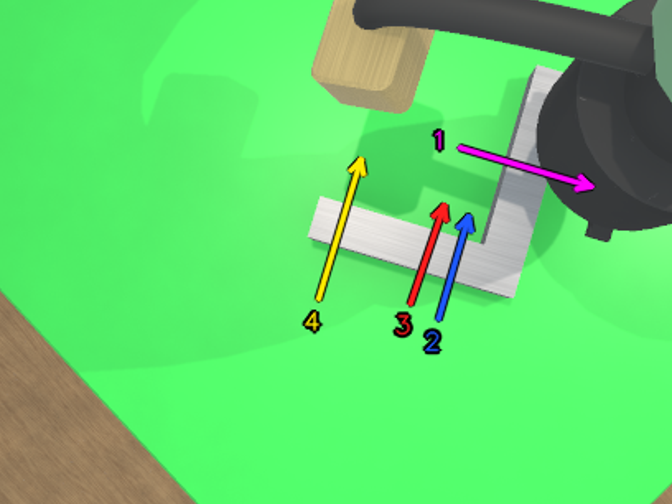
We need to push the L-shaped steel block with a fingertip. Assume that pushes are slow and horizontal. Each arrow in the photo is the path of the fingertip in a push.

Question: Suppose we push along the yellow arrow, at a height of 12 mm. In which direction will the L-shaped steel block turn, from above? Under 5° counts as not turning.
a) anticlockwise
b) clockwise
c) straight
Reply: b
